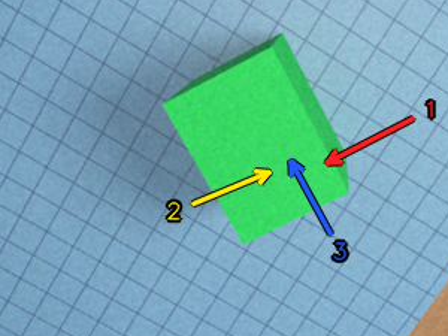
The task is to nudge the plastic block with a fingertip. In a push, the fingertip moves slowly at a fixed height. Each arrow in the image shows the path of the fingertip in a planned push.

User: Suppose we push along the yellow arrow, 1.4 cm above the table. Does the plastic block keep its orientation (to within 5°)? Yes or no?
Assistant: No
